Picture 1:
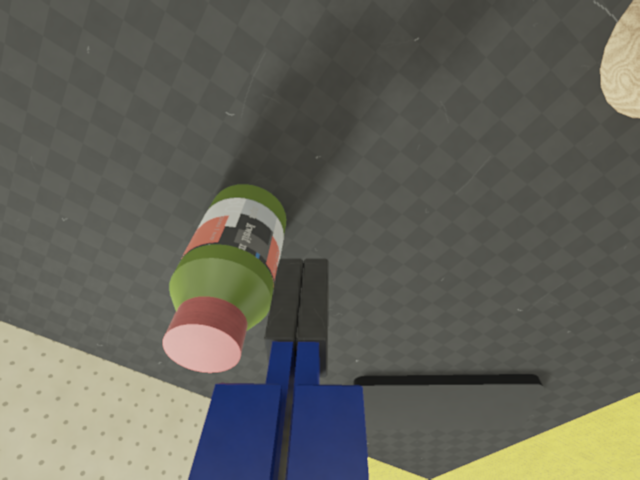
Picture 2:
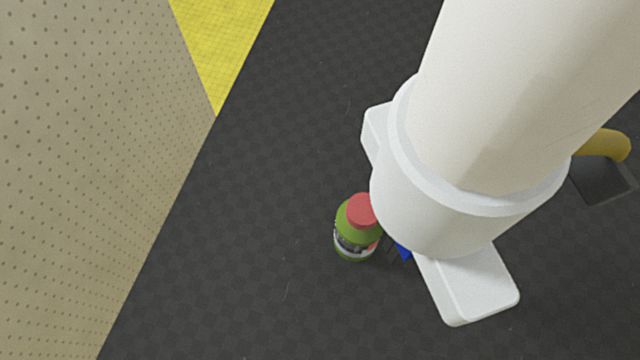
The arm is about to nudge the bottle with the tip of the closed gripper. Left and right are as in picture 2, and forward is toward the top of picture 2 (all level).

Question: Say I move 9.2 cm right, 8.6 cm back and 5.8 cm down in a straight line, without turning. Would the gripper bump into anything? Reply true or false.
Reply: false
